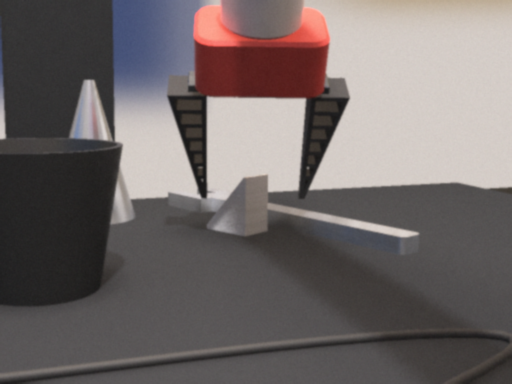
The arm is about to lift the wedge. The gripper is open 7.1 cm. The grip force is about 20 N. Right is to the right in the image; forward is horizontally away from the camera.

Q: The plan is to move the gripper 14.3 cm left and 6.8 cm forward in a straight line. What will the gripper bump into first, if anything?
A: The steel cone
